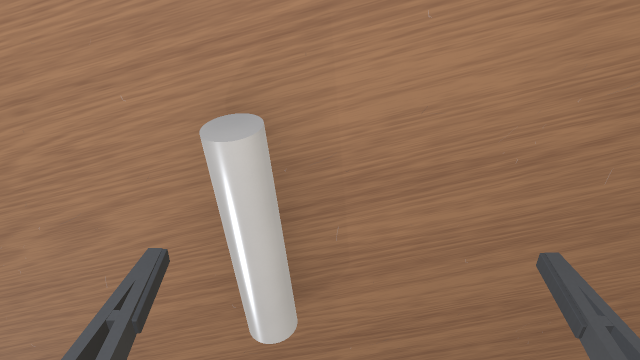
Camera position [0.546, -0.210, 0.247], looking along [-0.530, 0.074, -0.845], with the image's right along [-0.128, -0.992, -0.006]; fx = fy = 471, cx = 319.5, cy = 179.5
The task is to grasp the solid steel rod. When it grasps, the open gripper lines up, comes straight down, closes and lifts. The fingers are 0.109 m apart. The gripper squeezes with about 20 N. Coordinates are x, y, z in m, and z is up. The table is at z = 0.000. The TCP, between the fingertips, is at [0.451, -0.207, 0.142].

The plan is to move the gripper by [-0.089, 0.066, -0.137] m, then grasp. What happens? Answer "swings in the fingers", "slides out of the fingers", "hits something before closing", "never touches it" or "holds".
holds

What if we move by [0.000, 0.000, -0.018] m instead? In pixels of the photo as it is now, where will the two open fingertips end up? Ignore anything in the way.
[184, 217] and [516, 221]

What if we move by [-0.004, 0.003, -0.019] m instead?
[181, 228] and [506, 231]

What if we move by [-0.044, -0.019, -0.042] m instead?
[271, 263] and [531, 266]

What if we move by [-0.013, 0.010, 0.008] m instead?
[141, 308] and [508, 312]
